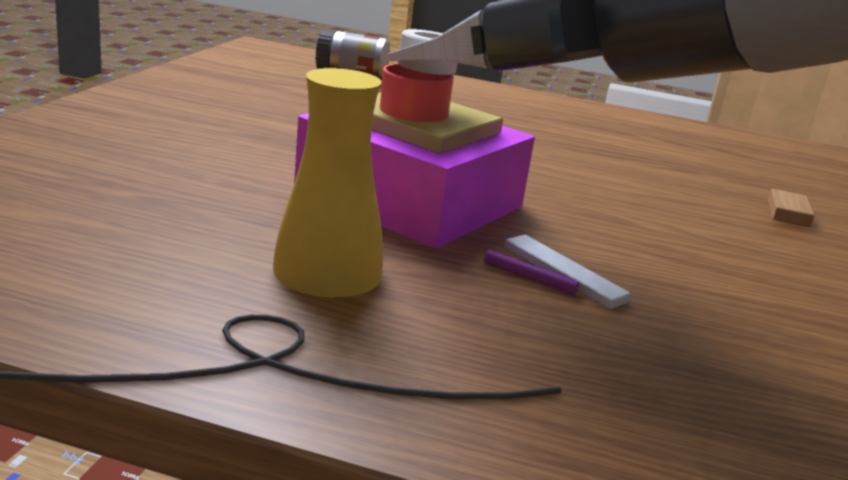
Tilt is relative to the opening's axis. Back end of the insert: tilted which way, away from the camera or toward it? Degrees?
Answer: Away from the camera, 2°

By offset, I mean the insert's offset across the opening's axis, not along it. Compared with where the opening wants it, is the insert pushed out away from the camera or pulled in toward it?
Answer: Pushed out

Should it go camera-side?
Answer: Yes.

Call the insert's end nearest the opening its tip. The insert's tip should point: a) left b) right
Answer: b

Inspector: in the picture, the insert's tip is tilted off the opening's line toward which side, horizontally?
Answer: Left

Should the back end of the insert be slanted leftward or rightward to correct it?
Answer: It should be slanted leftward.

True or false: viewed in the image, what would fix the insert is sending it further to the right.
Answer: False
